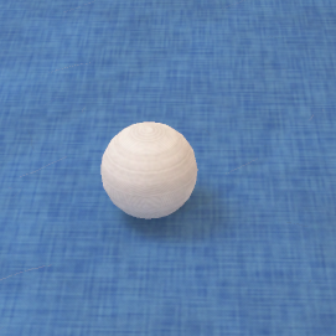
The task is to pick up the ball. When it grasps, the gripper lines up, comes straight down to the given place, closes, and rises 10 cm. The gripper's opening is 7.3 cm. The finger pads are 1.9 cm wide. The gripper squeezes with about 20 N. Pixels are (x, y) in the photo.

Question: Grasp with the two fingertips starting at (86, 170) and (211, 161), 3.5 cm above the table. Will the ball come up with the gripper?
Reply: Yes.
